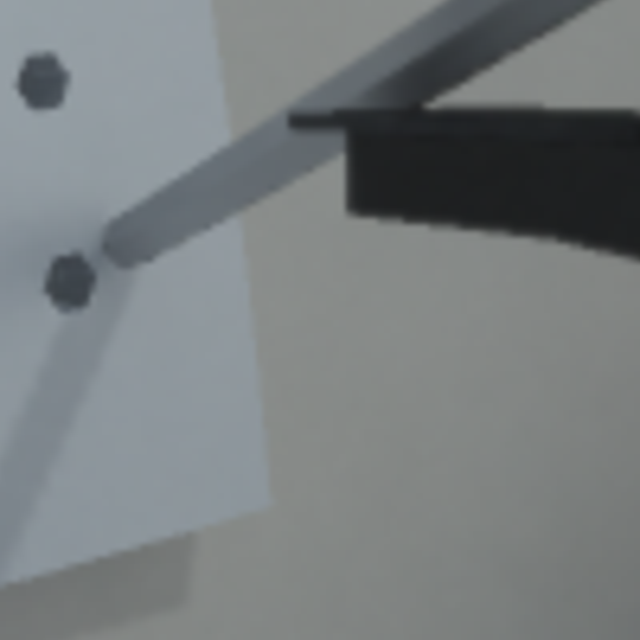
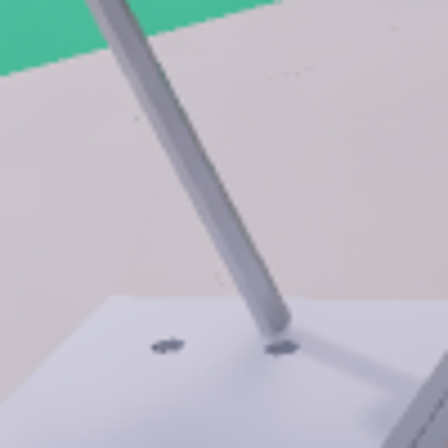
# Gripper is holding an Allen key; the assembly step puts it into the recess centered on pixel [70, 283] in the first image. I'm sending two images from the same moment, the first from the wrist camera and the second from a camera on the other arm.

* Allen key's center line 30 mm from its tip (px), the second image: [147, 78]
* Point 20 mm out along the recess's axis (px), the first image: [262, 304]
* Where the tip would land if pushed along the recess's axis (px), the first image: [121, 242]
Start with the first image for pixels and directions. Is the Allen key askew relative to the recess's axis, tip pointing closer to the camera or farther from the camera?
Farther
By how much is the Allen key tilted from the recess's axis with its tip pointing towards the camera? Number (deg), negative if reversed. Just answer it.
-16
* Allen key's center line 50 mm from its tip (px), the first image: [479, 27]
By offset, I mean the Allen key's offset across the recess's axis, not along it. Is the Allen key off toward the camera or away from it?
away
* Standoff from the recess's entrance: 0.7 mm
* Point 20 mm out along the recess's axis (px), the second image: [257, 158]
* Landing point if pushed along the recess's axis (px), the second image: [278, 332]
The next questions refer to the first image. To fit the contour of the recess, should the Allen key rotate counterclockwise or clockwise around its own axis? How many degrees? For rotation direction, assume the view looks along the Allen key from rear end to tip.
Hard to tell from this view: probably between 10° clockwise and 20° counterclockwise. I'd look again from closer, or from another side.
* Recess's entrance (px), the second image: [281, 348]
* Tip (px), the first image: [127, 243]
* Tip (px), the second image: [277, 326]
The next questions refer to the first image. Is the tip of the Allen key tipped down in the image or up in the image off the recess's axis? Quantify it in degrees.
Down, 11°
